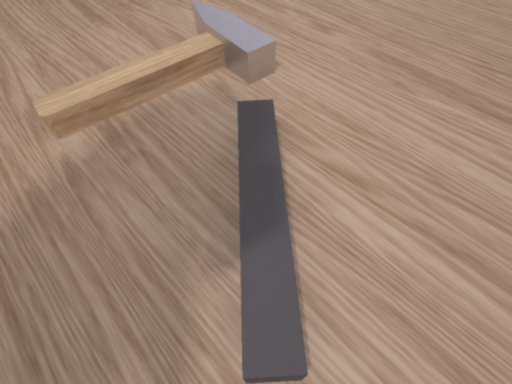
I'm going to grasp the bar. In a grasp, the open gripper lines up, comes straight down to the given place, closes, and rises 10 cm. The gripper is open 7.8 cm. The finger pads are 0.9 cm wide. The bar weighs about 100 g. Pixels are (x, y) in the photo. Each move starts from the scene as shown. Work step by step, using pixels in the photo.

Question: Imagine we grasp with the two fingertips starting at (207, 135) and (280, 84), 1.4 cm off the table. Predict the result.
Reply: Way in: clear.
The fingers overlap it by 1.3 cm from their tips.
They only catch its edge, so the first finger pushes it aside.
Answer: A finger catches its edge, and pushes it aside.

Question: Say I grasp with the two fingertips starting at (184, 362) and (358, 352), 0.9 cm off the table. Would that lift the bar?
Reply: Way in: clear.
The fingers overlap it by 1.8 cm from their tips.
Width at the pads: 2.4 cm
Once gripped, the pads press on it head-on.
Weight: about 100 g
Center of mass: (262, 211), 7.4 cm horizontally from the middle of where it's gripped
The pads can hold that.
Answer: Yes
